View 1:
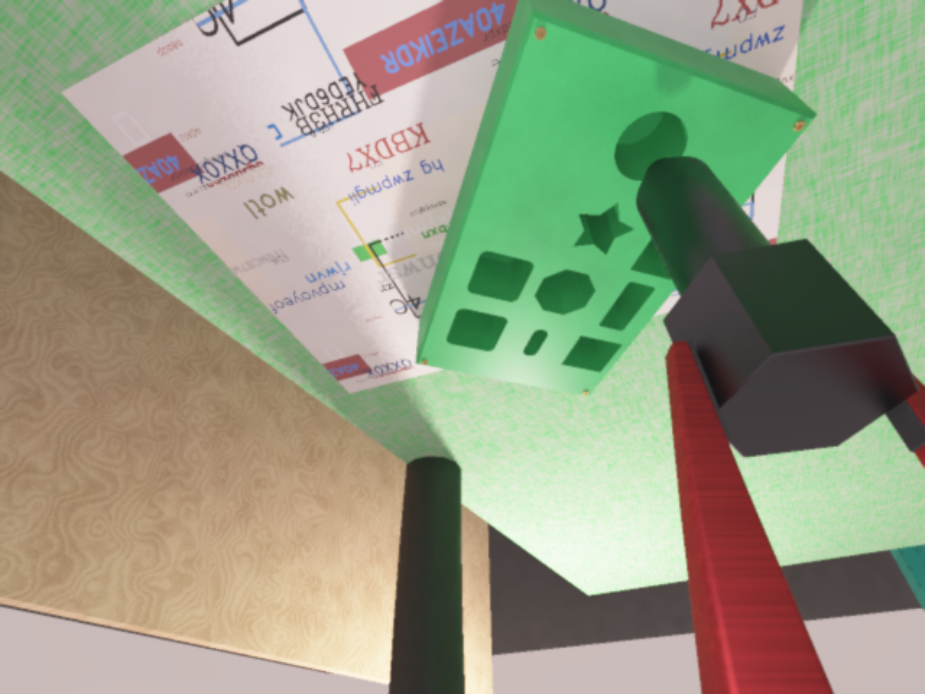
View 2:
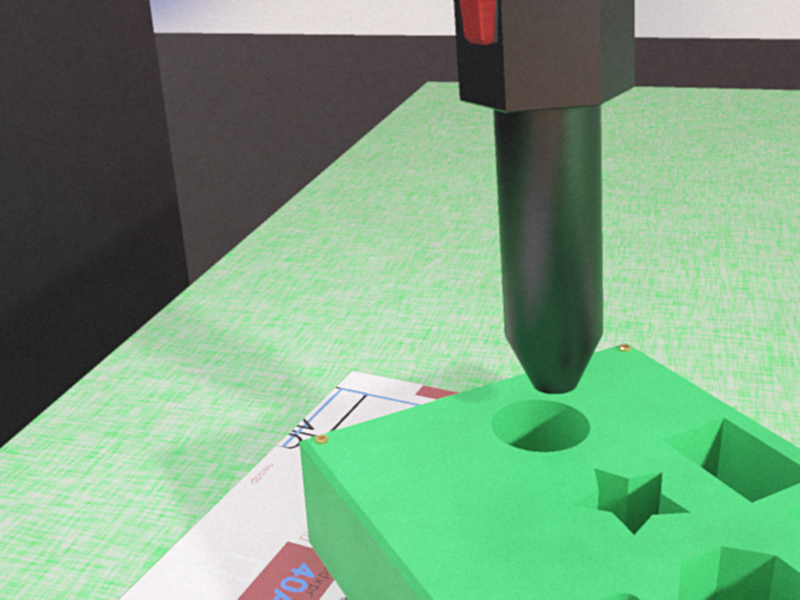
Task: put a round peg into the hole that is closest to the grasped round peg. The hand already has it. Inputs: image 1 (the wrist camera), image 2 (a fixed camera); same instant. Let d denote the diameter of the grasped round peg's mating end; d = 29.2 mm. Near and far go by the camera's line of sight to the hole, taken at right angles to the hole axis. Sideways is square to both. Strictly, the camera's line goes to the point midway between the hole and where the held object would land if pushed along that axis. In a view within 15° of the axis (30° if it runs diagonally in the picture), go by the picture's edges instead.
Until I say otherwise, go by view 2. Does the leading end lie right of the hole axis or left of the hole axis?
Right
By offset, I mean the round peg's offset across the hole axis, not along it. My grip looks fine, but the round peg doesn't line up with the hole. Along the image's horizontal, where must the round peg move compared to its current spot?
To the left of it.
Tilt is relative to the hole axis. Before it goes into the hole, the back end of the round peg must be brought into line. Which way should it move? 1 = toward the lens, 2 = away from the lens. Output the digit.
1
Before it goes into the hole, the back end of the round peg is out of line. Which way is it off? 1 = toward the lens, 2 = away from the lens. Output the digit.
2
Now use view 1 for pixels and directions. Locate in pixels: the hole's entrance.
(650, 148)
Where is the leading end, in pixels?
(661, 173)
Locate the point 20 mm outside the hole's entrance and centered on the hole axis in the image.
(662, 171)
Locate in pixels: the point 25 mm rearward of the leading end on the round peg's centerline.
(679, 202)
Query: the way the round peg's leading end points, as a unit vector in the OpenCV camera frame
[0.00, -0.71, 0.70]
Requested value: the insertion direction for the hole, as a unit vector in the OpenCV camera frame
[0.00, -0.76, 0.65]
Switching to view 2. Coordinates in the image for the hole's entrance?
(540, 424)
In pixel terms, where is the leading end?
(555, 384)
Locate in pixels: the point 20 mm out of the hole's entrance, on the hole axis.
(541, 368)
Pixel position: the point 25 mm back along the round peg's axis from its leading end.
(552, 308)
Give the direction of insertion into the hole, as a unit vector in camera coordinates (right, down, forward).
[0.04, 0.91, 0.42]
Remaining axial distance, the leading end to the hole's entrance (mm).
15.1 mm
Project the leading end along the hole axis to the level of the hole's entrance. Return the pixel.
(553, 426)
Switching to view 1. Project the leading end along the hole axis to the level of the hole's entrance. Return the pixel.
(652, 156)
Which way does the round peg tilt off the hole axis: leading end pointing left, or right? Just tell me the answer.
Left
